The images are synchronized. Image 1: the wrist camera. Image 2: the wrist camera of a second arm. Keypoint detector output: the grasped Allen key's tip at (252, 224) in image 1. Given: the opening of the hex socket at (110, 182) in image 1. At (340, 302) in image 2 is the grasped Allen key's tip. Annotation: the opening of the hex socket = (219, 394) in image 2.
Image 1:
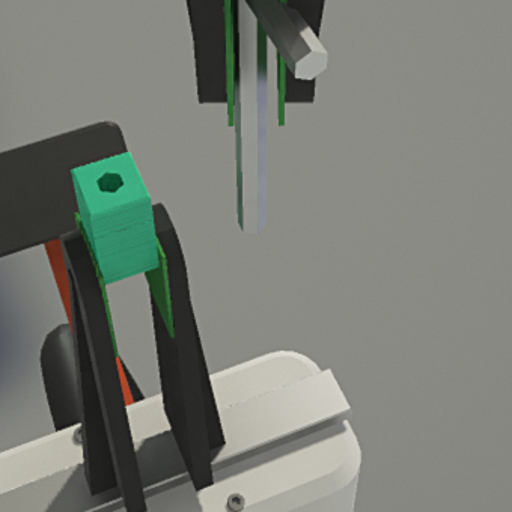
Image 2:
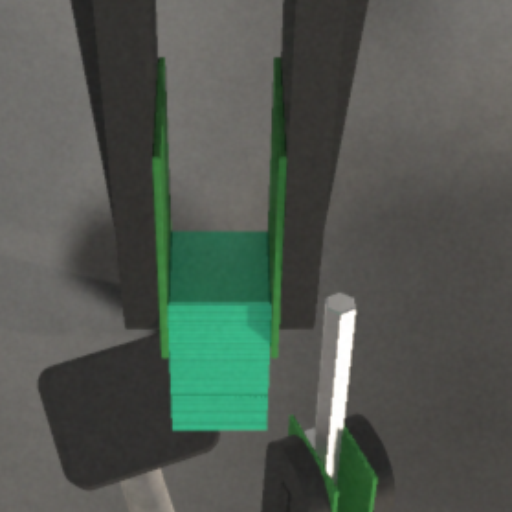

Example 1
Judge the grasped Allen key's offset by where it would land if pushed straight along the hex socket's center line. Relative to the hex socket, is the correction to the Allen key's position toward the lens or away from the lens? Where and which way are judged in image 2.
Toward the lens

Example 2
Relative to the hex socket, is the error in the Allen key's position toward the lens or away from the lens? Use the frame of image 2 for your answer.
Away from the lens

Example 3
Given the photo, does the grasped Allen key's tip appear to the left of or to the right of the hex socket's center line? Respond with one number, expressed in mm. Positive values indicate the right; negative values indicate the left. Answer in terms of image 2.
16.9

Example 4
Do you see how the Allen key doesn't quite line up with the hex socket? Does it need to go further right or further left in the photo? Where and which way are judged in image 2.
It needs to go further left.

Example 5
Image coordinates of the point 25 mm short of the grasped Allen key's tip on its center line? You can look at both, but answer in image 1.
(250, 130)

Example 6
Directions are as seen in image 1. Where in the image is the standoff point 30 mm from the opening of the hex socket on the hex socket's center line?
(92, 75)

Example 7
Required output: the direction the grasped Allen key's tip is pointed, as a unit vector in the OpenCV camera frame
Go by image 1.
[0.03, 0.68, 0.73]

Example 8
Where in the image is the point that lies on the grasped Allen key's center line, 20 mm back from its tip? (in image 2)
(332, 386)

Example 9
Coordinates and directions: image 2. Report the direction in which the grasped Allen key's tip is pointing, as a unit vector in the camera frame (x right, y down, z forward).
[0.00, -0.70, -0.72]

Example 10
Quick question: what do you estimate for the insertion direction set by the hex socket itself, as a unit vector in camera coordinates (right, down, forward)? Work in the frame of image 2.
[0.00, -0.70, -0.72]

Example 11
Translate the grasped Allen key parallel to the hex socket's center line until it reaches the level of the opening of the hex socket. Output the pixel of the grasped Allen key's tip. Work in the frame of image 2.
(345, 254)

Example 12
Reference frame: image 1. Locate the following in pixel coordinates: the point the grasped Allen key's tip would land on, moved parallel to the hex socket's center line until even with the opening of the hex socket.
(252, 257)
